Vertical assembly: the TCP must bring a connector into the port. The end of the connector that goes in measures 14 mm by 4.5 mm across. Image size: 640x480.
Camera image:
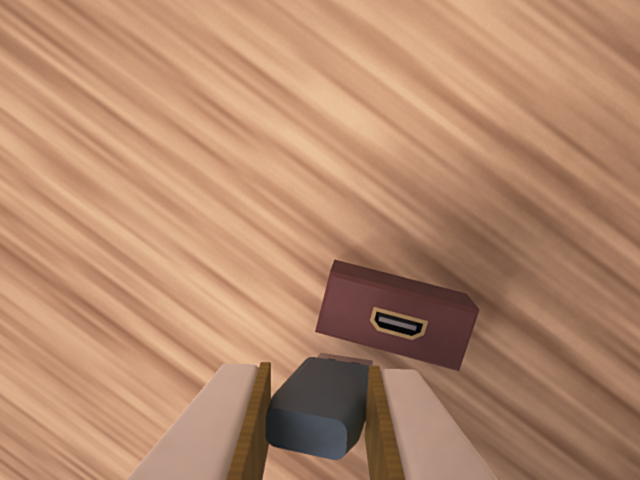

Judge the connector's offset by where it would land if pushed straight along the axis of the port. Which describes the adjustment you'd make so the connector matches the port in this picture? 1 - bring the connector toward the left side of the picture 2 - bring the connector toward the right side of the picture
2

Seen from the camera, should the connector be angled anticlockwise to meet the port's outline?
No

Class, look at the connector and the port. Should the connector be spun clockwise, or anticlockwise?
clockwise

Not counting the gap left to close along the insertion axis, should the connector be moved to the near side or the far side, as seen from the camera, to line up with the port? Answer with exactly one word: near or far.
near

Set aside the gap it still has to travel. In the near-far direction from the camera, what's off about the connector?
It's too far from the camera.

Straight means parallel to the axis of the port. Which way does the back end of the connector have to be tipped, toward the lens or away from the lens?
Away from the lens

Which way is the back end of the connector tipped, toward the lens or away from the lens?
Toward the lens

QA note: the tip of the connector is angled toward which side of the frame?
Right

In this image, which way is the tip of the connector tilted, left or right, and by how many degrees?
Right, 8 degrees

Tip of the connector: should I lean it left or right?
Left.
